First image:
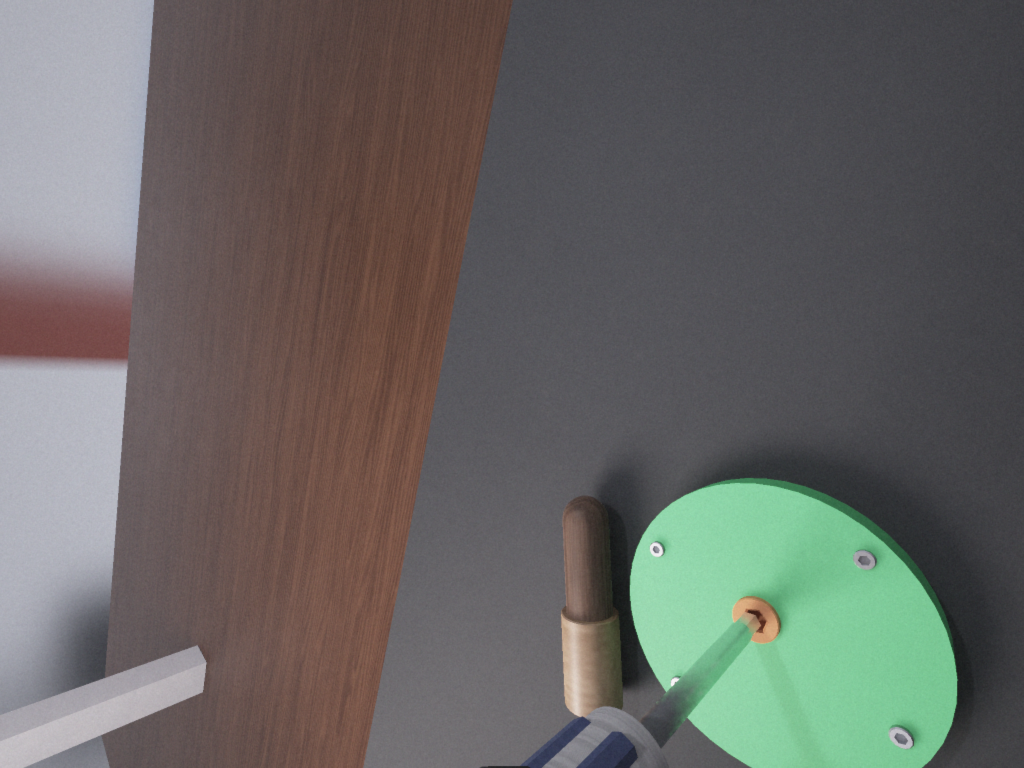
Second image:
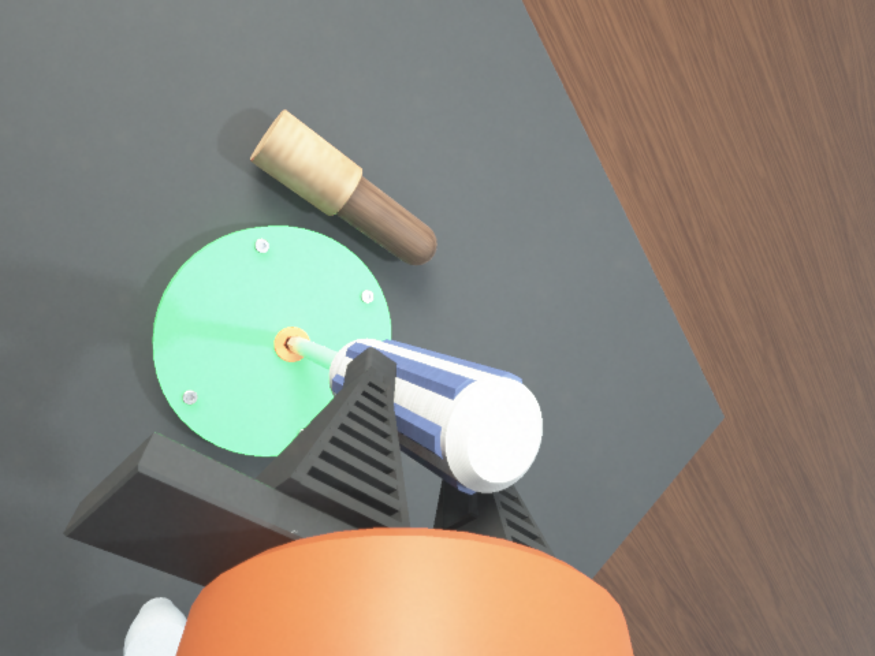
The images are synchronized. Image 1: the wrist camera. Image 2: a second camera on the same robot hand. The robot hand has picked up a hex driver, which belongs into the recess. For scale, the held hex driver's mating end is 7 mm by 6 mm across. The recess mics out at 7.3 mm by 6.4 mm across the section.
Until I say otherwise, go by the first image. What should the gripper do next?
Swing the hex driver's back end 3 degrees to the right, pivoting on its leading end. Roll it 10 degrees anticlockwise, as seen from its back end. Shift the hex driver 1 mm to the right. Then guide it straight in.
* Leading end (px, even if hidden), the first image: x=750, y=621
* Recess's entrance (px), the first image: x=754, y=620
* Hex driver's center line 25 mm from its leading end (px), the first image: x=724, y=651
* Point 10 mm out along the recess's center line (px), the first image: x=746, y=631
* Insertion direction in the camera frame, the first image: [0.65, 0.00, 0.76]
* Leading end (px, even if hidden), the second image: x=294, y=343
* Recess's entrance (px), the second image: x=292, y=345
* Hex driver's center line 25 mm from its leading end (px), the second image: x=310, y=350
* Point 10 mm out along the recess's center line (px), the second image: x=298, y=348
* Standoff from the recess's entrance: 1 mm
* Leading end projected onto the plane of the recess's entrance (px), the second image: x=294, y=343
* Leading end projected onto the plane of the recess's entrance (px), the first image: x=751, y=620
